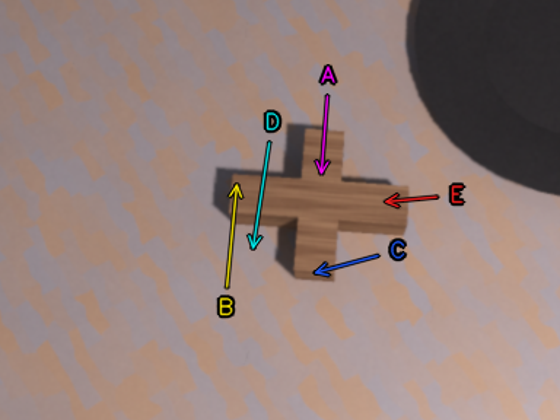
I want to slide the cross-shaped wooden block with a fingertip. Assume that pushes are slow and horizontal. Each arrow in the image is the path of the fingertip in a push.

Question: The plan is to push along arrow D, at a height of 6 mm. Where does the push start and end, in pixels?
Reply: From [269, 142] to [253, 247]

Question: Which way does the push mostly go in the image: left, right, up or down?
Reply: down

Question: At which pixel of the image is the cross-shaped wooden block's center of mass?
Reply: [319, 205]

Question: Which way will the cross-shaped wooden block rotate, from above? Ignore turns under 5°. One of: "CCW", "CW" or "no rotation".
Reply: CCW
